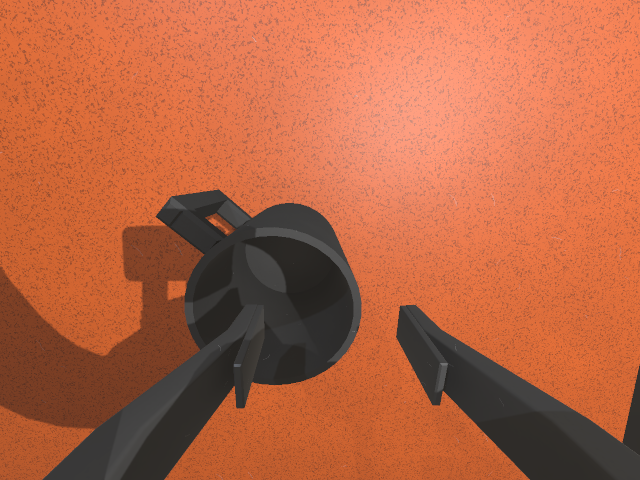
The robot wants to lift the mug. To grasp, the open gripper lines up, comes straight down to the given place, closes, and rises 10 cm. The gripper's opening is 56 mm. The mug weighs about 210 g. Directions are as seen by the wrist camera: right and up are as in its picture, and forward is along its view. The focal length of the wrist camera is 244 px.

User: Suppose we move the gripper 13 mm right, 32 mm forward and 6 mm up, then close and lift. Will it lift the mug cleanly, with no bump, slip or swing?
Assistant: Yes

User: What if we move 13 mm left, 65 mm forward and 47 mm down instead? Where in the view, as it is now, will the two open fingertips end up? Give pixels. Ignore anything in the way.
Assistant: (266, 358) and (348, 358)

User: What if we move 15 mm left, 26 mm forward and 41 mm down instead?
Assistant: (246, 383) and (353, 382)

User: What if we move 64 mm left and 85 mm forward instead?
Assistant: (206, 284) and (280, 284)

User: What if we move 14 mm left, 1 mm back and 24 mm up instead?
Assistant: (229, 263) and (364, 265)
